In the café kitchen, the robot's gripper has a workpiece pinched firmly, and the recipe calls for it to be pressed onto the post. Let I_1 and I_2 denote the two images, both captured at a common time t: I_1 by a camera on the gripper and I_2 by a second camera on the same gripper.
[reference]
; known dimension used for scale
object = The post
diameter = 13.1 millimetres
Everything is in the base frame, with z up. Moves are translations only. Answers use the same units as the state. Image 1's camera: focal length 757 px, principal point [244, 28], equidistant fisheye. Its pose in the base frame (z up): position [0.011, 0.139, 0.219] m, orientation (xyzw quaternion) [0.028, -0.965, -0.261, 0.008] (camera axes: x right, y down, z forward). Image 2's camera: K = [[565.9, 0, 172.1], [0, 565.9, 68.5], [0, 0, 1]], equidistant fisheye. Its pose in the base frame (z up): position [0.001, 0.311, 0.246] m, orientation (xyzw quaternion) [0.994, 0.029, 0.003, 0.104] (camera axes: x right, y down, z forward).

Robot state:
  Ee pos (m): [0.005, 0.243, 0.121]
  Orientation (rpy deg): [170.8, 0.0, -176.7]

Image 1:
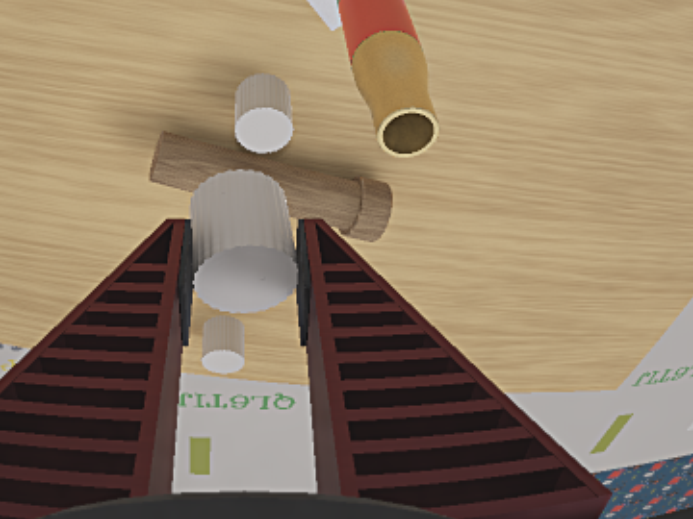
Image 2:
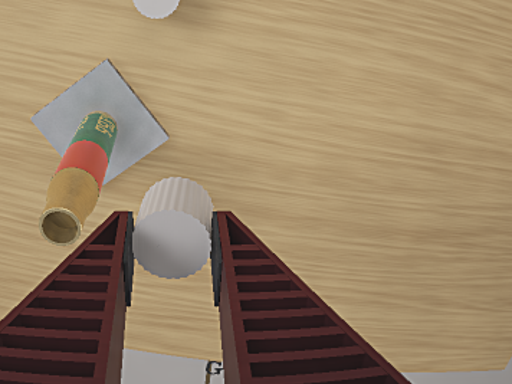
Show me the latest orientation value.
[170.8, 0.0, -176.7]

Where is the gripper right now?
[0.005, 0.243, 0.121]

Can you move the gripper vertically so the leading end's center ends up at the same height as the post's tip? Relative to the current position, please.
[0.000, 0.000, -0.009]
